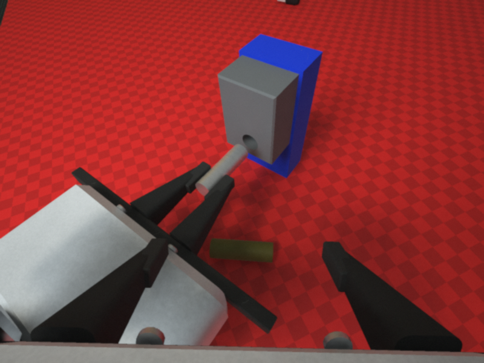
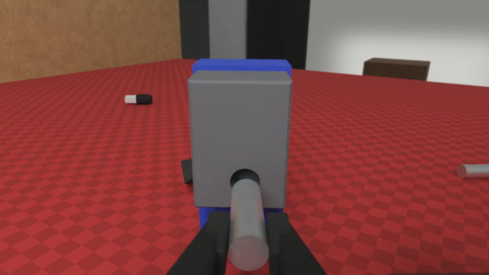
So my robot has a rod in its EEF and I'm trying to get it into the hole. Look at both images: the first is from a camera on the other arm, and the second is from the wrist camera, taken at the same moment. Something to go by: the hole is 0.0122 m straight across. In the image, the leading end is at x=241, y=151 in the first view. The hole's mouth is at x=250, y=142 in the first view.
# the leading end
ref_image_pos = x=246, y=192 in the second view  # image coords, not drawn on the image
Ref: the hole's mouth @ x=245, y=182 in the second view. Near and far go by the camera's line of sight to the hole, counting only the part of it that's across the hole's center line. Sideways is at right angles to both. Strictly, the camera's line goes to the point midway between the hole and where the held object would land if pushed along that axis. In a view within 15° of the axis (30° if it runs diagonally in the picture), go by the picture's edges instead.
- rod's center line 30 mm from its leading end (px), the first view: x=211, y=181
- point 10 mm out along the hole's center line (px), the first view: x=240, y=151
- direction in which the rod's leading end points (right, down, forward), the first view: [0.56, -0.64, 0.52]
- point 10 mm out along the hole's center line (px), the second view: x=244, y=195
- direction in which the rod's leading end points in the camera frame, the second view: [-0.01, -0.26, 0.97]
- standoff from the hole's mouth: 10.5 mm
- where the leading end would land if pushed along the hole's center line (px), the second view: x=246, y=179
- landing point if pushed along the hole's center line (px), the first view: x=250, y=141
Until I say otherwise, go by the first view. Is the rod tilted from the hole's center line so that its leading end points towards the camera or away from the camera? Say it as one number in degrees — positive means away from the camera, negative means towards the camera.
5.4
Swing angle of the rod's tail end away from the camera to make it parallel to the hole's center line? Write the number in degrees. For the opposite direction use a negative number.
5.4
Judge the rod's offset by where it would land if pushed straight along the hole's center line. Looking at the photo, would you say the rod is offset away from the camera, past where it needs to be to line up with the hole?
No
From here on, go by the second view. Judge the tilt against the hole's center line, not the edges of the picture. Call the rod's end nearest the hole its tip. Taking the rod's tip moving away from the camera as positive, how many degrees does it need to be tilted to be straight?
-5.2°
